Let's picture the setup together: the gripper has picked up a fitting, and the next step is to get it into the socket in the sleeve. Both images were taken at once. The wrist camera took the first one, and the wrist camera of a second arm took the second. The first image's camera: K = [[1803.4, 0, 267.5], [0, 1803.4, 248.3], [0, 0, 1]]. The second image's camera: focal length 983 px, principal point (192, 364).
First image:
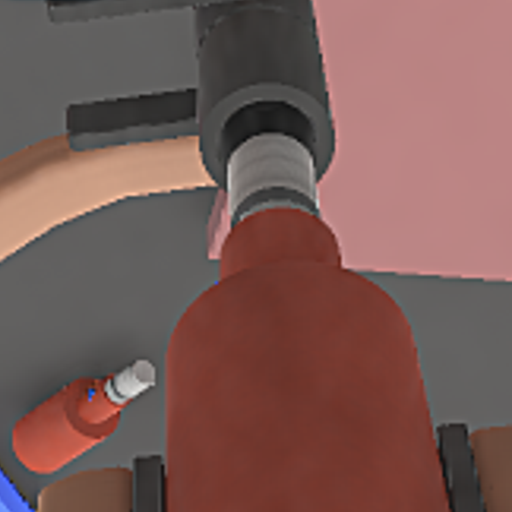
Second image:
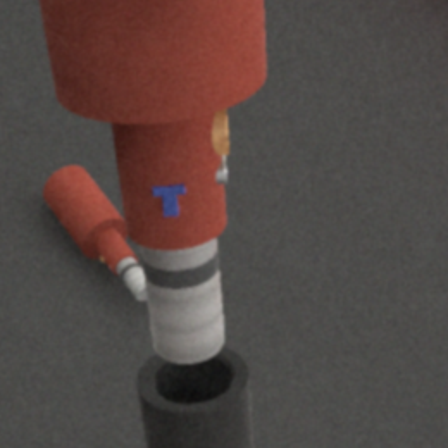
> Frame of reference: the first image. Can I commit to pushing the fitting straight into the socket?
Yes. It's lined up and straight, so slide it straight in.
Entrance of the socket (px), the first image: (267, 144)
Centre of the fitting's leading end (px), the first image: (270, 169)
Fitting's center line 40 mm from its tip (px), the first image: (304, 492)
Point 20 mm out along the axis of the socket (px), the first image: (281, 277)
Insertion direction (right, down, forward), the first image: [-0.05, -0.54, 0.84]
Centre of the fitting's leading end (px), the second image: (189, 342)
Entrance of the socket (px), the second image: (192, 376)
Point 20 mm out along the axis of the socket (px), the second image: (173, 198)
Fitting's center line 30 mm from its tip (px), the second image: (156, 39)
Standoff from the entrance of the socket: 4.2 mm
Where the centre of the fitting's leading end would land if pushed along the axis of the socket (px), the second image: (192, 376)
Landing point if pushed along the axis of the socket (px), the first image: (267, 144)
